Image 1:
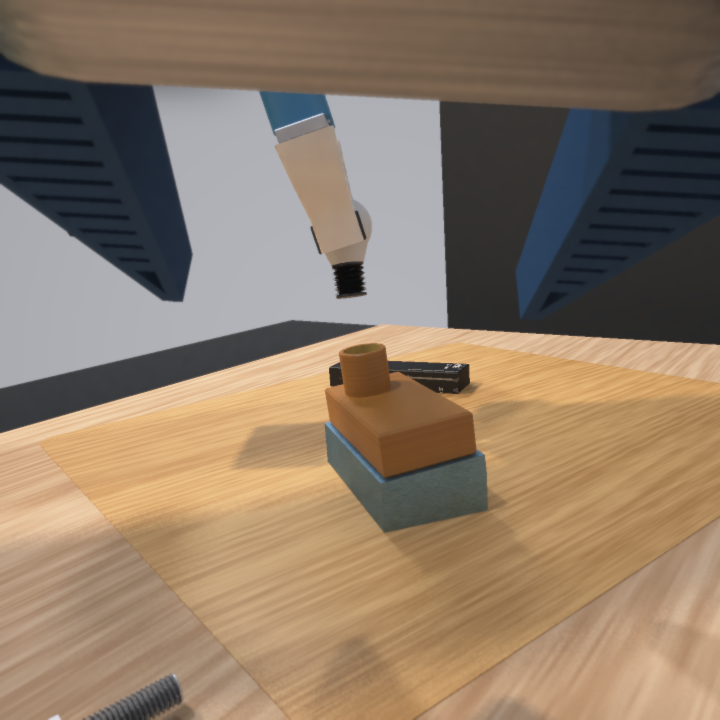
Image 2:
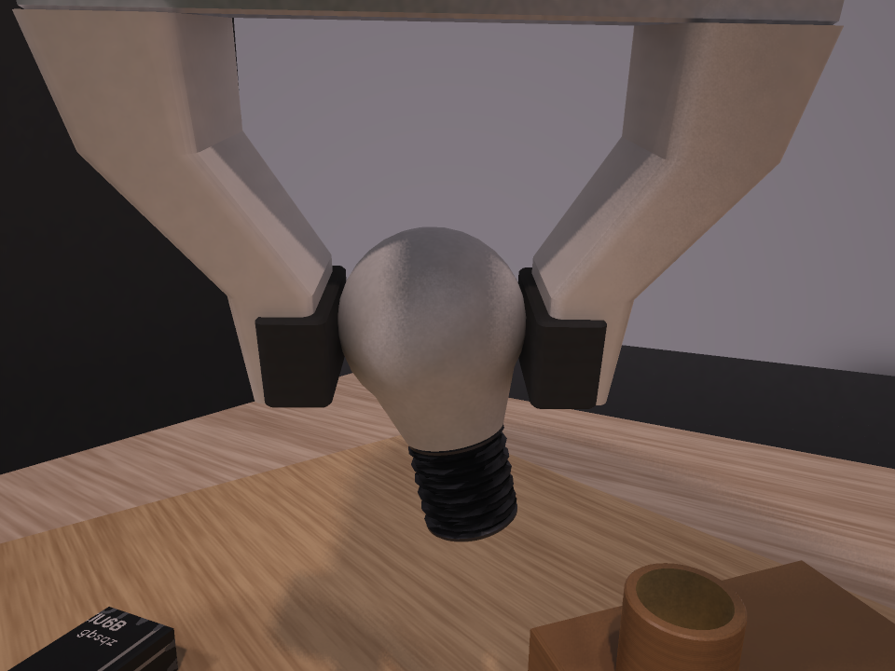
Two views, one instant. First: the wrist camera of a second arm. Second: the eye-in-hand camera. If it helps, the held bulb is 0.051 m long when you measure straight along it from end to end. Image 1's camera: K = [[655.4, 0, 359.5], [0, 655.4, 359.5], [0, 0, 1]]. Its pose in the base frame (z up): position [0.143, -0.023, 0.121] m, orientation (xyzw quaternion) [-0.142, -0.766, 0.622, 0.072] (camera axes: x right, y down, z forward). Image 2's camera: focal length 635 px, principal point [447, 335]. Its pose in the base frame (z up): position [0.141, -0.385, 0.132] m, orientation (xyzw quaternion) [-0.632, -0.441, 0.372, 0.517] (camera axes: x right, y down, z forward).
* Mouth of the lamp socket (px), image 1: [361, 349]
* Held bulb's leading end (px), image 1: [351, 296]
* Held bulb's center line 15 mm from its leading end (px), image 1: [348, 267]
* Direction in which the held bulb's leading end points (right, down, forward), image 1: [0.13, 0.99, 0.04]
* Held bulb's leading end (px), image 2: [472, 516]
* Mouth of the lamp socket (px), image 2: [684, 597]
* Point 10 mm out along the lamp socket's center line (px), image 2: [690, 551]
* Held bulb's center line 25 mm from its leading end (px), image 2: [445, 384]
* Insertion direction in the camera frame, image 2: [-0.01, 0.96, 0.26]
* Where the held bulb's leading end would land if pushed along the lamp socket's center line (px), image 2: [469, 607]
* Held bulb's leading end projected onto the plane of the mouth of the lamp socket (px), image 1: [356, 332]

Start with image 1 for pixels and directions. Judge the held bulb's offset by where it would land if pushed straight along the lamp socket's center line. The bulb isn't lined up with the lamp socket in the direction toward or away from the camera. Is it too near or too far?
Too far

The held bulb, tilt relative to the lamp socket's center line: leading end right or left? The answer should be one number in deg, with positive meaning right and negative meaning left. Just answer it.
-1

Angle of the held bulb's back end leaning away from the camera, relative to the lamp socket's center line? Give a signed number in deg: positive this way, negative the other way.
12

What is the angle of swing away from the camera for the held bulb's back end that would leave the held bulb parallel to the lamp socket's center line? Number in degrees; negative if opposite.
-12

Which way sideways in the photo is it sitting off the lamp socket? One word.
left

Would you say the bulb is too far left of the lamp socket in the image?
Yes

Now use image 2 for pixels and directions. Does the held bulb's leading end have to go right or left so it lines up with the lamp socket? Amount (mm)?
38.7 mm right
